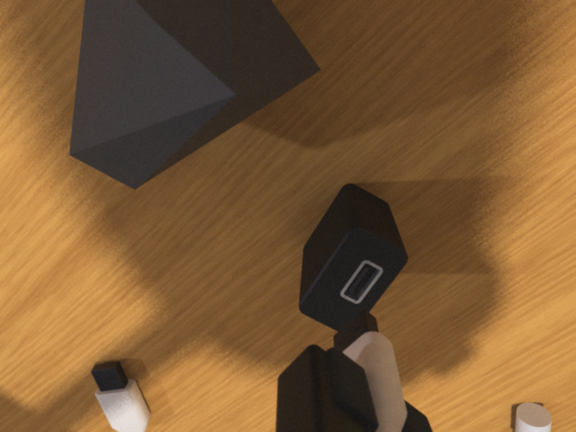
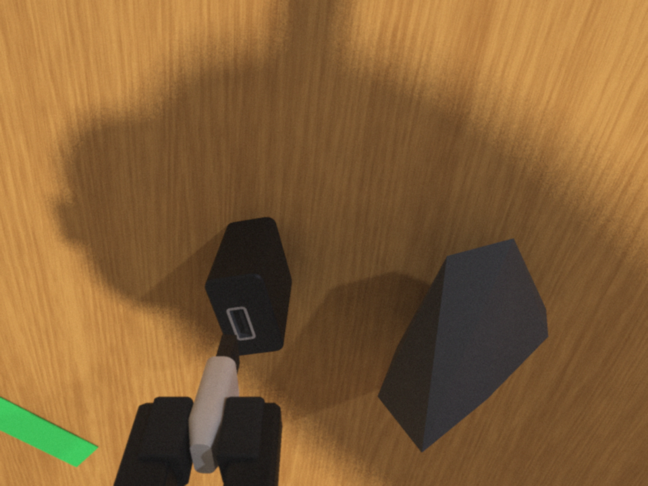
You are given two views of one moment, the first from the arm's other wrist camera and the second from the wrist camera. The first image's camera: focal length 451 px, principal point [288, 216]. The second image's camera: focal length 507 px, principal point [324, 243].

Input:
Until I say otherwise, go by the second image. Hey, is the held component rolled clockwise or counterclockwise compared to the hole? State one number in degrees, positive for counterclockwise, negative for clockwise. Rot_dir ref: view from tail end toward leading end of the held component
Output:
-11

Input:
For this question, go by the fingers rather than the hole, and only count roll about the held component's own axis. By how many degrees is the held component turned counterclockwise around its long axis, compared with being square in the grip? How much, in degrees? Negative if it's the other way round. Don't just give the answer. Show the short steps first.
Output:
Across its leading end, its midline runs from [223, 348] to [238, 348]
Square in the fingers, that would run from [223, 348] to [238, 348]
So it's rolled about 0°
So: 0

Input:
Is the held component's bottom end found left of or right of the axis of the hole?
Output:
Left

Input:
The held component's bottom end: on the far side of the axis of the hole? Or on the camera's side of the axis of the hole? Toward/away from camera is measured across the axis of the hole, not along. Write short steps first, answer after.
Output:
The second image: leading end at [231, 348], hole at [241, 323]
The first image: leading end at [354, 326], hole at [361, 282]
Let g be the gap along the axis, d the offset away from the second image's camera, and s the offset to the right in the second image
s ≈ -1.2 mm
In the second image it looks 8.0 mm out along the axis: 0.67 g + 0.74 d = 8.0
In the first image it looks 11.3 mm out along the axis: 0.53 g - 0.34 d - 0.78 s = 11.3
Solving: g = 16.8 mm, d = -4.4 mm
So: Camera's side

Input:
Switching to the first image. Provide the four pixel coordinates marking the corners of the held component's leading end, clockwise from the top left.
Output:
[332, 335], [364, 308], [376, 317], [345, 345]

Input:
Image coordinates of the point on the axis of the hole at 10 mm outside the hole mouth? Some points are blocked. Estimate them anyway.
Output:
[364, 301]

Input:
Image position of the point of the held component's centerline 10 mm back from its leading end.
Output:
[357, 352]

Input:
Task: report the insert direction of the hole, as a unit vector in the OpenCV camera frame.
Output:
[0.07, -0.39, 0.92]

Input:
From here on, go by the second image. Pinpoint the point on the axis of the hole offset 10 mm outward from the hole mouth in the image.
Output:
[236, 344]

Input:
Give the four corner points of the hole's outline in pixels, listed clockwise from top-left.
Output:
[229, 310], [243, 308], [253, 336], [239, 338]

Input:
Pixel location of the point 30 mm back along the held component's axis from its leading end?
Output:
[210, 430]

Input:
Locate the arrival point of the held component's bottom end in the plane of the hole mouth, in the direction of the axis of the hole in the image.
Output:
[240, 313]

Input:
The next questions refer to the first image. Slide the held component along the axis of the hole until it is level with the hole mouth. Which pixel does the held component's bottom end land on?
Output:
[350, 291]
